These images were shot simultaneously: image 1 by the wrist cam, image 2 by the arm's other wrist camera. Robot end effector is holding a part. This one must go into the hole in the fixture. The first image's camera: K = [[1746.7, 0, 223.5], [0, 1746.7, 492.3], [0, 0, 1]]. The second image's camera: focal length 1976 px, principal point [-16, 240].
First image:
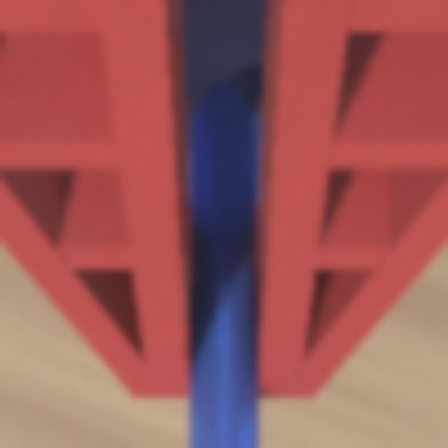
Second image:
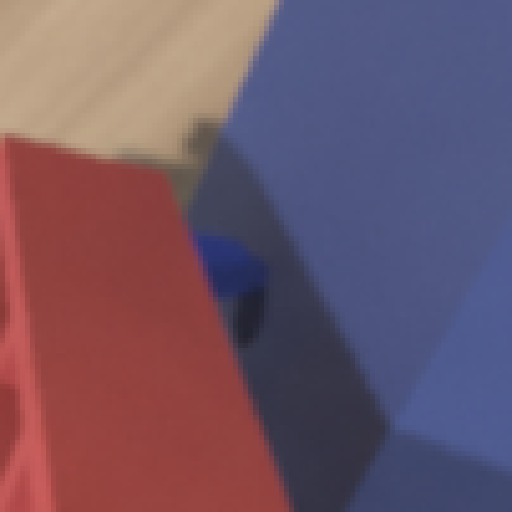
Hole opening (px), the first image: [270, 88]
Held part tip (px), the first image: [223, 88]
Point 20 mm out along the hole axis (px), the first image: [272, 318]
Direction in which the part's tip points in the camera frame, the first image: [0.00, -0.95, 0.33]
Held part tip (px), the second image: [264, 276]
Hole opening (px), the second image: [250, 307]
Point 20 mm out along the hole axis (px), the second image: [29, 265]
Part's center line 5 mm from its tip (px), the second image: [209, 265]
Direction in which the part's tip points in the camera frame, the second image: [0.96, 0.18, 0.22]
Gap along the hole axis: 0 mm
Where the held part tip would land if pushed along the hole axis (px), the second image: [265, 276]
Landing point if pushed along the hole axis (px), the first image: [223, 86]
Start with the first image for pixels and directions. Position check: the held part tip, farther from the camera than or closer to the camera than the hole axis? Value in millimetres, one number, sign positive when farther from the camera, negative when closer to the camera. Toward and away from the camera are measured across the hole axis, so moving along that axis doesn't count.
0
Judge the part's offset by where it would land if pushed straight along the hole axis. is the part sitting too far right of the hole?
no
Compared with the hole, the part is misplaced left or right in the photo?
Left
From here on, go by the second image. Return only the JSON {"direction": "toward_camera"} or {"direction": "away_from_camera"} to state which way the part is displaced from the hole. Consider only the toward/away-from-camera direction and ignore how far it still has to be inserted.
{"direction": "toward_camera"}
